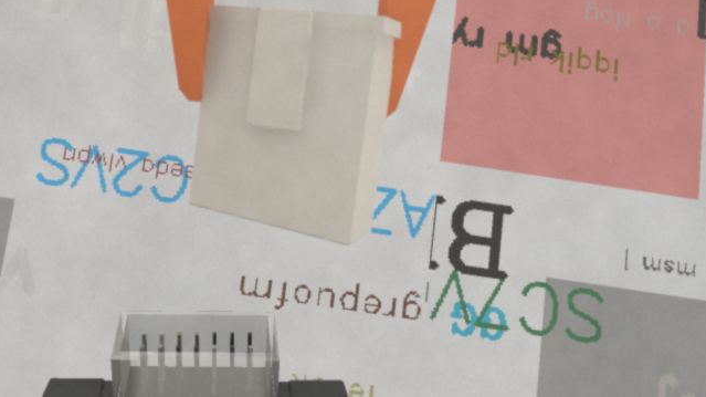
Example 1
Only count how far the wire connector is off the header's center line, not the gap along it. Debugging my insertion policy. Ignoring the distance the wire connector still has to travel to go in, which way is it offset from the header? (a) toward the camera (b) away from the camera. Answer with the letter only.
a
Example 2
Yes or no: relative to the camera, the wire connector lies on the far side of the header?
No
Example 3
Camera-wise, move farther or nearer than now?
Farther
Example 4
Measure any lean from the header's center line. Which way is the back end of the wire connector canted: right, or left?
It's canted right.
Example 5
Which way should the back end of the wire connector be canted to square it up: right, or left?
It should be canted left.
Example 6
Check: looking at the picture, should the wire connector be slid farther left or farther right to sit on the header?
Farther left
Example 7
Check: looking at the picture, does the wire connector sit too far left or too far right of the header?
Too far right
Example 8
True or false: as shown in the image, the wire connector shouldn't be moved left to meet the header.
False
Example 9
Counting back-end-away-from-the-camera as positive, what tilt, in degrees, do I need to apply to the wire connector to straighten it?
-18 degrees
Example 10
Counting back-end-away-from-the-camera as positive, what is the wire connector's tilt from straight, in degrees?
18 degrees
